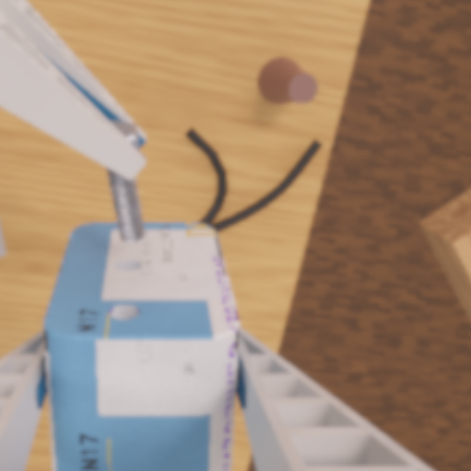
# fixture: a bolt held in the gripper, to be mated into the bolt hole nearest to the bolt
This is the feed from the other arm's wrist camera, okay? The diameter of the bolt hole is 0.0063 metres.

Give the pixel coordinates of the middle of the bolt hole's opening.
(128, 265)
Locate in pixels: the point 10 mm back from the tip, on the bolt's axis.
(126, 201)
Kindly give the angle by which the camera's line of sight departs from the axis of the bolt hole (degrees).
66
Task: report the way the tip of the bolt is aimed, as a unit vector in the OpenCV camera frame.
[0.13, 0.77, 0.63]
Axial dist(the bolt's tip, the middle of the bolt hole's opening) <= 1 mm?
no
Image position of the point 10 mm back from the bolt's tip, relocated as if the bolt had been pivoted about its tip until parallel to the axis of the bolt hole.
(132, 194)
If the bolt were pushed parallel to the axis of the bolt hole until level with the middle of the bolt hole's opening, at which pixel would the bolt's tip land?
(133, 268)
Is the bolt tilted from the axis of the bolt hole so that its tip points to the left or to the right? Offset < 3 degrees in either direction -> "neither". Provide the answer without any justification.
right
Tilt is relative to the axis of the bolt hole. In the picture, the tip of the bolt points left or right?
right
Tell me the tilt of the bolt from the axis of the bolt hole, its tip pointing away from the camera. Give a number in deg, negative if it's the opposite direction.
18
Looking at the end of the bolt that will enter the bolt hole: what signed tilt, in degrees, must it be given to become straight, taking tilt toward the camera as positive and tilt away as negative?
18°
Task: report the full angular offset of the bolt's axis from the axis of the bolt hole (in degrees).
19
